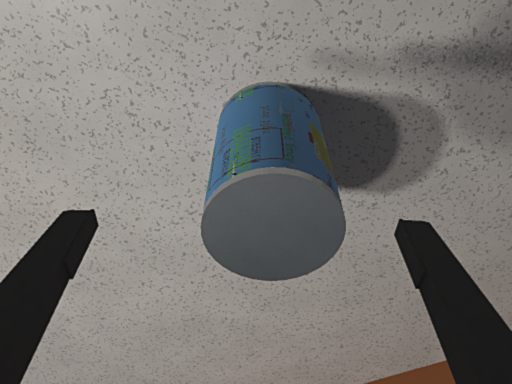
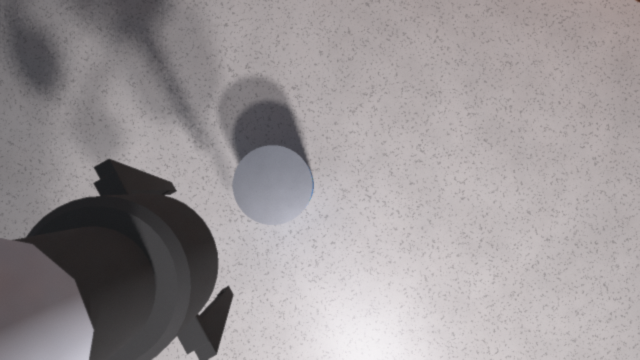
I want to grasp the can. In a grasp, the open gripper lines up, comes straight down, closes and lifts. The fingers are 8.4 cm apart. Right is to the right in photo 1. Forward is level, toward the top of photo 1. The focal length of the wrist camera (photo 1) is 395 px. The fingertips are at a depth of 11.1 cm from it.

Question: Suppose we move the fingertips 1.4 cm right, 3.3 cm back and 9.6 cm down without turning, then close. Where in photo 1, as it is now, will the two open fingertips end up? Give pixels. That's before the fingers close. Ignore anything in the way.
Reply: [198, 144] and [357, 149]

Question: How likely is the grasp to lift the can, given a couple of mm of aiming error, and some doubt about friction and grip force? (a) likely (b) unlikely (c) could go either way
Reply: b

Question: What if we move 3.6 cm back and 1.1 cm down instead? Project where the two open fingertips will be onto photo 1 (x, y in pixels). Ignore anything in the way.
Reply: [131, 275] and [366, 282]

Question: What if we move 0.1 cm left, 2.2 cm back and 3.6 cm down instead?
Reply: [137, 199] and [355, 206]
